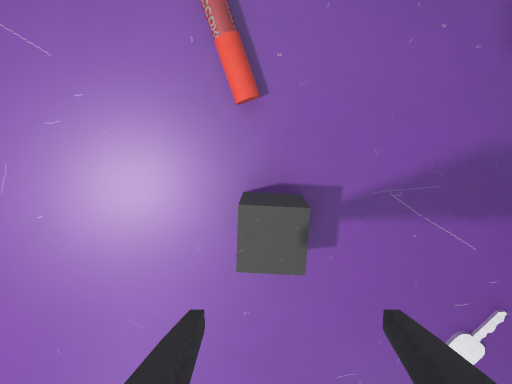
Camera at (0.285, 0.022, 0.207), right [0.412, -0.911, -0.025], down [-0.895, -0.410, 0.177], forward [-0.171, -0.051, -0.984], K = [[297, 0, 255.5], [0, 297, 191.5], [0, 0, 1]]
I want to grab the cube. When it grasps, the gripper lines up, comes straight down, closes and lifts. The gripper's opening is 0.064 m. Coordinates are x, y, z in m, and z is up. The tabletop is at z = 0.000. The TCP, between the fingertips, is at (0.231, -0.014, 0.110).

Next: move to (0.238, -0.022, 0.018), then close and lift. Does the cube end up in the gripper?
No
